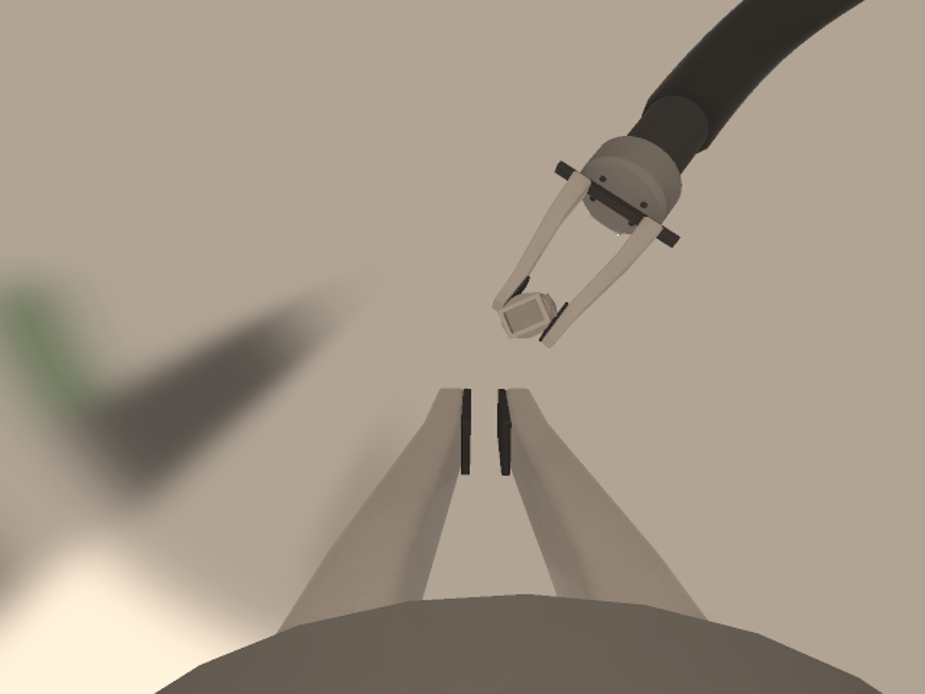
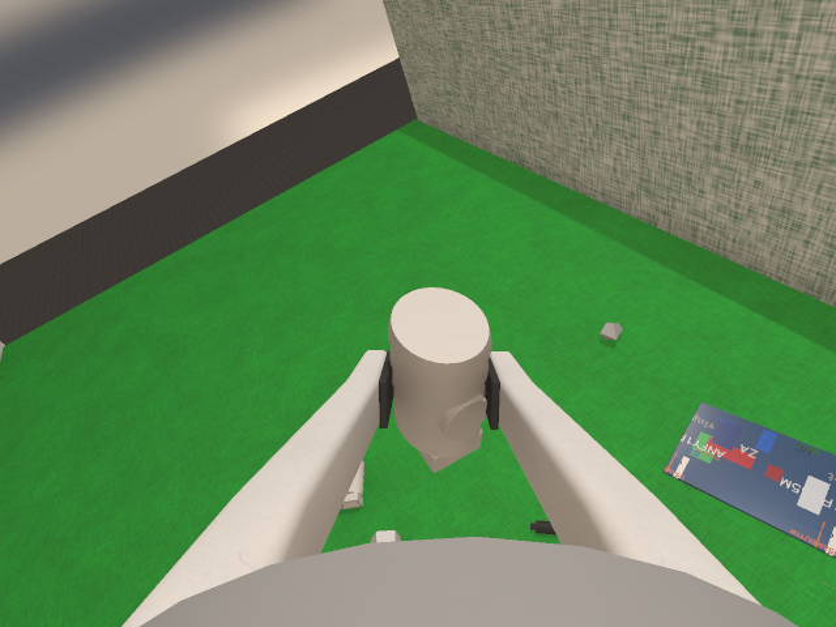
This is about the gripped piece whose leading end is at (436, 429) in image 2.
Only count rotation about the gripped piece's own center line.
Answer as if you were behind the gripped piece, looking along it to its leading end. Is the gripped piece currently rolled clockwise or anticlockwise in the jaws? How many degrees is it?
Anticlockwise, 32°
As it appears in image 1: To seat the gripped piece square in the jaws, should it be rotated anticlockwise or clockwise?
Anticlockwise
